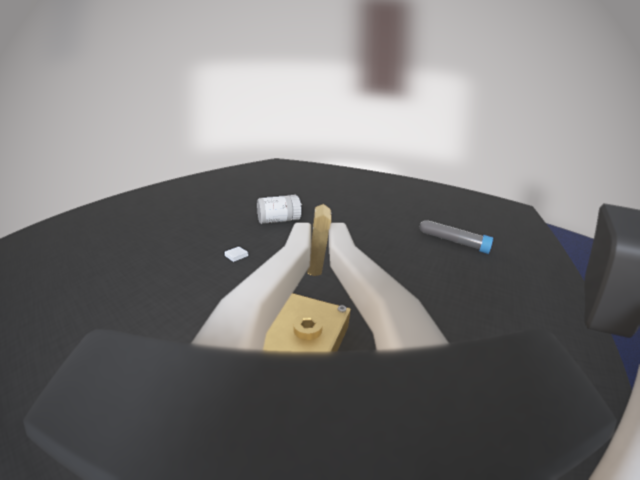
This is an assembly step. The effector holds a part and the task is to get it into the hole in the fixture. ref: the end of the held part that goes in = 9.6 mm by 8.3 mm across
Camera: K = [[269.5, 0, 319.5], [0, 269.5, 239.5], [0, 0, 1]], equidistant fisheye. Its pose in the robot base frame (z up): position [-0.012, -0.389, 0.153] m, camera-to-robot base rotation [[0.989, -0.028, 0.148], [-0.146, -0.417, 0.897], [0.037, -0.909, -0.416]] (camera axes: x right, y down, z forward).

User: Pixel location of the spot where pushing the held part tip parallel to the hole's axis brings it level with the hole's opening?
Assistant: (312,327)
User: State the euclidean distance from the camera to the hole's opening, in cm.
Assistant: 18.7 cm
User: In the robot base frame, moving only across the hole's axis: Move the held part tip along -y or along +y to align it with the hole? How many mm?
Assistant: 4.2 mm +y
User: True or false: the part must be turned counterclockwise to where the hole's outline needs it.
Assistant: False
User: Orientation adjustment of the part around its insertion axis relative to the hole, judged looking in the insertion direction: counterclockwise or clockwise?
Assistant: clockwise
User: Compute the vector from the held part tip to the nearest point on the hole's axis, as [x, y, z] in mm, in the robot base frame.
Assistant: [-2.7, 4.2, 0.0]
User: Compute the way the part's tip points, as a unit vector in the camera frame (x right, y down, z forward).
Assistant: [-0.14, 0.88, 0.45]
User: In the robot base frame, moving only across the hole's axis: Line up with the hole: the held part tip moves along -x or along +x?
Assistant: -x
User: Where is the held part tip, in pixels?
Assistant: (314,272)
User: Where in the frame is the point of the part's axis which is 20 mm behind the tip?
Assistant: (318,242)
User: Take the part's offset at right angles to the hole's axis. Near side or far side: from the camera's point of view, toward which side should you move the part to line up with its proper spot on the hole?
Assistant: Far side
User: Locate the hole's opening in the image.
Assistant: (307,323)
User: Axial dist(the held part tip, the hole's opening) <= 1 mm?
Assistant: No
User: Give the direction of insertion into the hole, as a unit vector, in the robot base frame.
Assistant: [0.00, 0.00, -1.00]
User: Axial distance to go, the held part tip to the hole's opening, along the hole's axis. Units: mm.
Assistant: 43.5 mm
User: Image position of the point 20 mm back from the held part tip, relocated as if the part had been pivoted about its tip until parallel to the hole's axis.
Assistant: (315,241)
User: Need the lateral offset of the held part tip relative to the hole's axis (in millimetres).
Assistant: 5.0
